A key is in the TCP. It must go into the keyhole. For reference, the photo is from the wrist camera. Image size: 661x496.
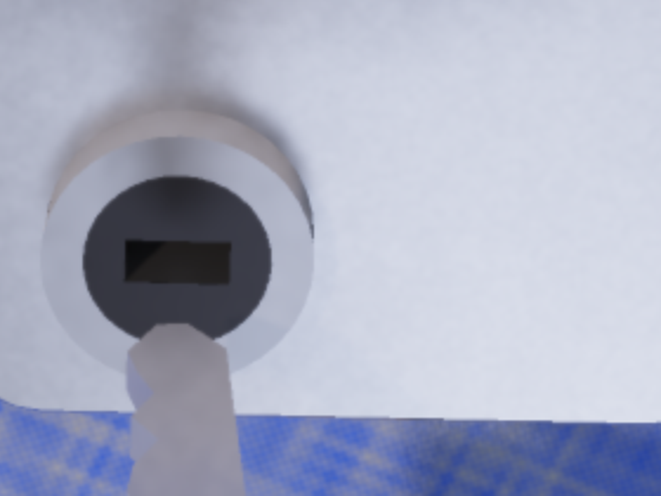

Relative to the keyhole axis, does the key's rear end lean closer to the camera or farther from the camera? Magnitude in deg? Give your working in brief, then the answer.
Leading end at (171, 342)
10 mm back along its center line: (178, 437)
If it were straight, that would be at (161, 457)
The difference has a component of 20.1 px closer to the camera
At about 16.52 px/mm, that's 20.1 / 16.52 = 1.2 mm
Its rear end leans asin(1.2 / 10) = 7° that way, so its leading end points farther from the camera
So: Closer, 7 degrees
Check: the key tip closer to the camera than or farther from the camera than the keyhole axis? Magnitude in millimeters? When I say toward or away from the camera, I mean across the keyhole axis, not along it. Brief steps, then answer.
Leading end at (171, 342), keyhole at (177, 261)
Gap along the axis ≈ 8.0 mm
Pushed straight in, it lands at (178, 264)
Its miss has a component of 2.8 px farther from the camera
Scale that way ≈ 14.26 px/mm
Offset = 2.8 / 14.26 = 0.2 mm
So: Farther, 0.2 mm
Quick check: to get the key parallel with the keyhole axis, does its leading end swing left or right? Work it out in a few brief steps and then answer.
Leading end at (171, 342)
10 mm back along its center line: (178, 437)
If it were straight, that would be at (161, 457)
The difference has a component of 14.9 px right
At about 18.71 px/mm, that's 14.9 / 18.71 = 0.8 mm
Its rear end leans asin(0.8 / 10) = 5° that way, so its leading end points left
So: Right
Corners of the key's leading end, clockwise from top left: (157, 324), (187, 323), (186, 360), (155, 361)
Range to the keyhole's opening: 12.1 cm
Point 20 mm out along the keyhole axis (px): (158, 480)
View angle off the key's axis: 28 degrees
